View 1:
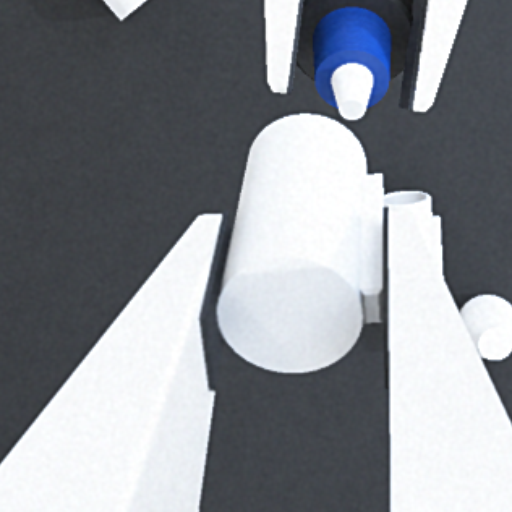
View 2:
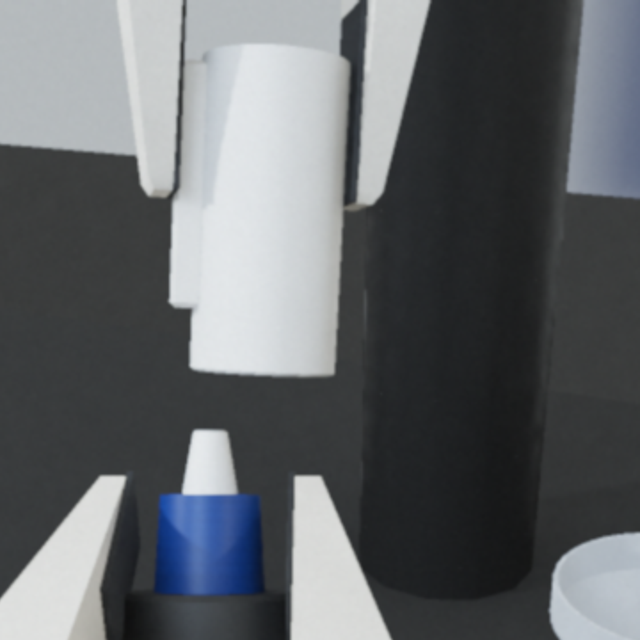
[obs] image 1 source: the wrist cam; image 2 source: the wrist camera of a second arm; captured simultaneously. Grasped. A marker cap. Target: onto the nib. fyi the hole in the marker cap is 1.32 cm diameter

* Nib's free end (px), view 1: (352, 109)
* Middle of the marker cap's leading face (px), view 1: (307, 165)
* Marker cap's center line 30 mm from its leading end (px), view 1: (291, 300)
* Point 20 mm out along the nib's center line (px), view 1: (352, 208)
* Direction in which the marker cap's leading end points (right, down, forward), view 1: [0.00, -0.51, 0.86]
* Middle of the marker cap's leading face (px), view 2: (262, 372)
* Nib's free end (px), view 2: (210, 432)
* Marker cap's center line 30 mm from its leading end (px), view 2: (275, 90)
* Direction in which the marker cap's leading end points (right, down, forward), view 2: [-0.05, 0.99, 0.13]
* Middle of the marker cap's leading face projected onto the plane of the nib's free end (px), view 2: (262, 436)
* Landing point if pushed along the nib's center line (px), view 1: (308, 133)
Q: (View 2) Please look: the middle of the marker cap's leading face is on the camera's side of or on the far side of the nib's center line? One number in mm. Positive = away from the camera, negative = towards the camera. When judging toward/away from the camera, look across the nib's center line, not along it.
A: 5
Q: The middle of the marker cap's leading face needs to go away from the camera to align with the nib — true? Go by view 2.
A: No
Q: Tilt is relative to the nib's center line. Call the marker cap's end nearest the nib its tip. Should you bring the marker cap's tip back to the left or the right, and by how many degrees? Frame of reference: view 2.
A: The right, 2°
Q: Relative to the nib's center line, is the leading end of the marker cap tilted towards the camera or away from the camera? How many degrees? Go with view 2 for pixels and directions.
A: Away, 10°
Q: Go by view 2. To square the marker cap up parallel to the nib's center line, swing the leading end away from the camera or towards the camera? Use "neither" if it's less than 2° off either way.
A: Towards
